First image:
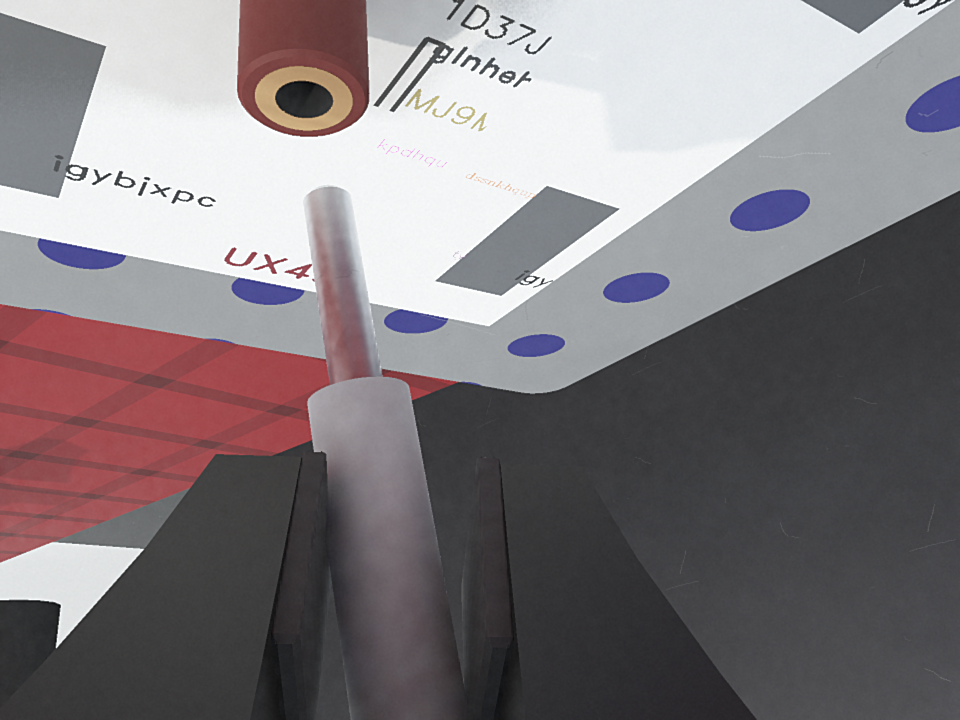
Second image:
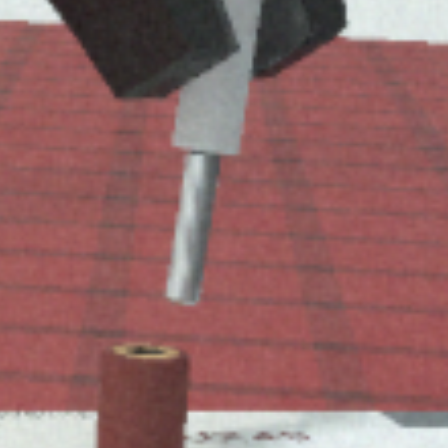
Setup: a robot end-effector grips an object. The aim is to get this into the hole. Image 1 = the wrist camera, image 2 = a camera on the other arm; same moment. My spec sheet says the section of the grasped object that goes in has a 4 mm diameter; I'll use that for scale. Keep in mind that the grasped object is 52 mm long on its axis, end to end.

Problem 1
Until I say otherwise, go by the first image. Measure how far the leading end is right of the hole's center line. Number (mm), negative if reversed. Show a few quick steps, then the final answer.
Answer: Leading end at (326, 194), hole at (304, 99)
Gap along the axis ≈ 6.3 mm
Pushed straight in, it lands at (325, 131)
Its miss has a component of 20.9 px right
Scale that way ≈ 12.25 px/mm
Offset = 20.9 / 12.25 = 1.7 mm
Answer: 1.7
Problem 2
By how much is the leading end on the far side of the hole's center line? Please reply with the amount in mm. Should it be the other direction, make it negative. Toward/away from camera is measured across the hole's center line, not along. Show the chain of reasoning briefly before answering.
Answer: The first image: leading end at (326, 194), hole at (304, 99)
The second image: leading end at (181, 303), hole at (145, 351)
Let g be the gap along the axis, d the offset away from the first image's camera, and s the offset to the right in the first image
s ≈ 1.7 mm
In the first image it looks 7.4 mm out along the axis: 0.77 g + 0.63 d - 0.01 s = 7.4
In the second image it looks 5.8 mm out along the axis: 0.98 g - 0.15 d + 0.12 s = 5.8
Solving: g = 6.3 mm, d = 4.0 mm
Answer: 4.0
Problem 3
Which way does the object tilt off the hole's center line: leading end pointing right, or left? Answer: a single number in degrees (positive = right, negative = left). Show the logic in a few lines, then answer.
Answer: Leading end at (326, 194)
30 mm back along its center line: (384, 555)
If it were straight, that would be at (331, 561)
The difference has a component of 53.1 px right
At about 14.46 px/mm, that's 53.1 / 14.46 = 3.7 mm
Its tail end leans asin(3.7 / 30) = 7° that way, so its leading end points left
Answer: -7
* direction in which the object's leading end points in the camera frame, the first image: [-0.20, -0.92, 0.35]
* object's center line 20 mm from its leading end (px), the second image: (207, 132)
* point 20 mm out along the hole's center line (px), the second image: (155, 182)
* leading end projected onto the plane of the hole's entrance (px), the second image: (178, 357)
